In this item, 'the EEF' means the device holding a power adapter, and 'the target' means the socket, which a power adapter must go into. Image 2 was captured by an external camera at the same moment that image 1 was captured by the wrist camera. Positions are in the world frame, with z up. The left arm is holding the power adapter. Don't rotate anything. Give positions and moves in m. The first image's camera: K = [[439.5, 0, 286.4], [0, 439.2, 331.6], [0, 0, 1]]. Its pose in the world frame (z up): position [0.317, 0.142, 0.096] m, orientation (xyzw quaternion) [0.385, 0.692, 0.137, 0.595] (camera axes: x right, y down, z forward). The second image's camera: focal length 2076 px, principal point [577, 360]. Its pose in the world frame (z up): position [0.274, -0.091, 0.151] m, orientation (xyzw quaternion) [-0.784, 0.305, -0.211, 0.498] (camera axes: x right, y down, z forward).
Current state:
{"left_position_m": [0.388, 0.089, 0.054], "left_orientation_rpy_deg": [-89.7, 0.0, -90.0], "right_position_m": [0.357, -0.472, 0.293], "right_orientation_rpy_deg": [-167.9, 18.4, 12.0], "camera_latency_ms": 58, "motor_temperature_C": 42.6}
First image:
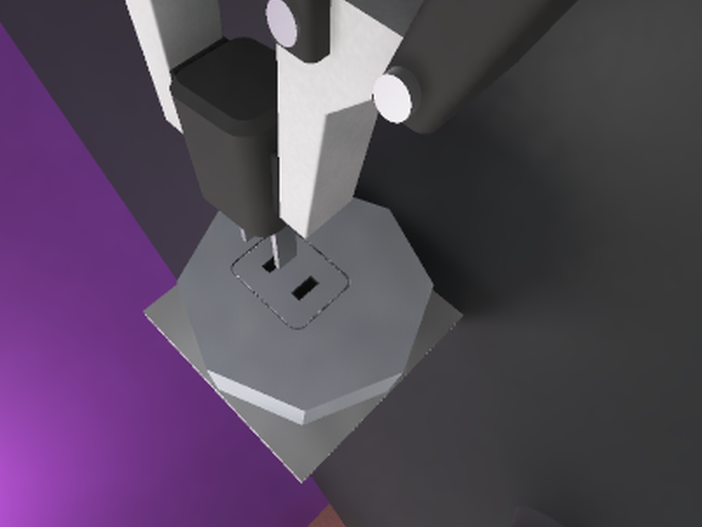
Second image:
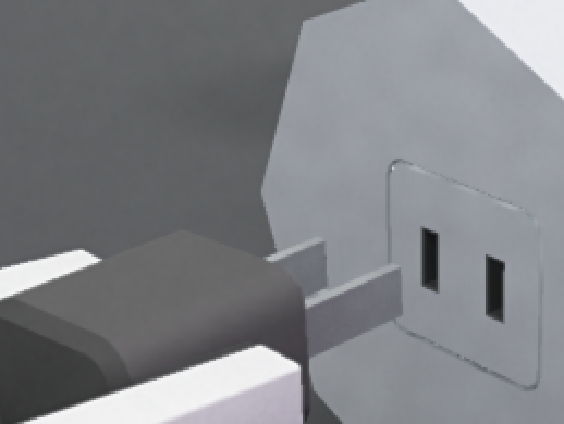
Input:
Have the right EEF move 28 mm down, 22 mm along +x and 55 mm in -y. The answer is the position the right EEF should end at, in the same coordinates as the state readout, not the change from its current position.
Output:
[0.379, -0.527, 0.265]

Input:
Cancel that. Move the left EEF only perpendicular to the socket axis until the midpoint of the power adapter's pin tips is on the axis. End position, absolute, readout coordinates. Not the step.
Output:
[0.388, 0.091, 0.049]
